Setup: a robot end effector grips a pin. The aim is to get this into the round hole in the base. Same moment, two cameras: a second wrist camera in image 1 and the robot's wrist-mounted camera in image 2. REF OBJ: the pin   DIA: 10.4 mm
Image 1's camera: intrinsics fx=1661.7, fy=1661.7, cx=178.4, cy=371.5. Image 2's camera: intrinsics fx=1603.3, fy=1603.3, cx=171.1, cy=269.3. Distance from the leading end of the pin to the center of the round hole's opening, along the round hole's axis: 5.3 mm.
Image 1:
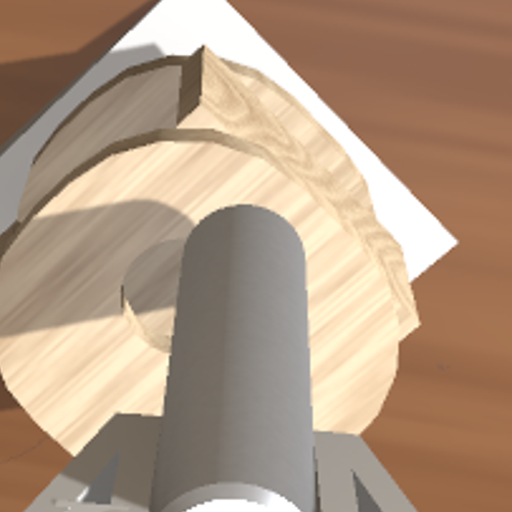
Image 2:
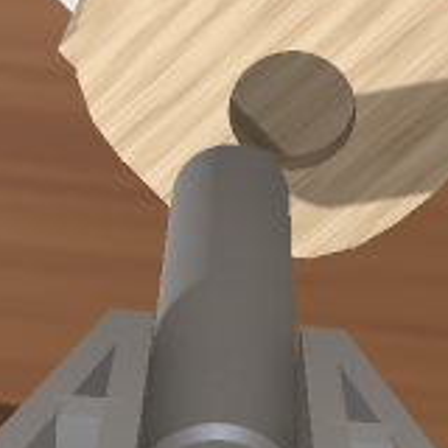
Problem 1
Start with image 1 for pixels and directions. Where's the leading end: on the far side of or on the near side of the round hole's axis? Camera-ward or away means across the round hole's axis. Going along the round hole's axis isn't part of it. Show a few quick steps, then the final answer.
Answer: Image 1: leading end at (243, 258), round hole at (184, 297)
Image 2: leading end at (230, 195), round hole at (292, 111)
Let g be the gap along the axis, d the offset away from image 1's camera, and s the offset to the right in image 1
s ≈ 5.1 mm
In image 1 it looks -3.6 mm out along the axis: 0.41 g + 0.91 d - 0.04 s = -3.6
In image 2 it looks 7.5 mm out along the axis: 0.35 g - 0.93 d - 0.03 s = 7.5
Solving: g = 5.4 mm, d = -6.2 mm
Final answer: Near side
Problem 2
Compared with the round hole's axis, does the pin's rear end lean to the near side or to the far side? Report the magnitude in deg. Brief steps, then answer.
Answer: If it were straight, the pin would be seen about 23° from end-on
It's seen about 23° from end-on
Its rear end leans 23 - 23 = 0°
Final answer: 0 deg
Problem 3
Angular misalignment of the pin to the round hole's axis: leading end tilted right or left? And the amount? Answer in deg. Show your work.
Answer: Leading end at (243, 258)
30 mm back along its center line: (236, 427)
If it were straight, that would be at (246, 428)
The difference has a component of 9.6 px left
At about 14.53 px/mm, that's 9.6 / 14.53 = 0.7 mm
Its rear end leans asin(0.7 / 30) = 1° that way, so its leading end points right
Final answer: Right, 1 deg
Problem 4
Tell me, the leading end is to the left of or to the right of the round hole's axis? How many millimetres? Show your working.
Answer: Leading end at (243, 258), round hole at (184, 297)
Gap along the axis ≈ 5.3 mm
Pushed straight in, it lands at (243, 235)
Its miss has a component of 57.7 px right
Scale that way ≈ 11.27 px/mm
Offset = 57.7 / 11.27 = 5.1 mm
Final answer: Right, 5.1 mm
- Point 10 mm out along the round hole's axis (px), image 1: (181, 346)
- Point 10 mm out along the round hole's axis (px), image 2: (291, 153)
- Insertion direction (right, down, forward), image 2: [0.07, -0.44, 0.89]
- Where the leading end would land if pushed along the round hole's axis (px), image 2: (233, 172)
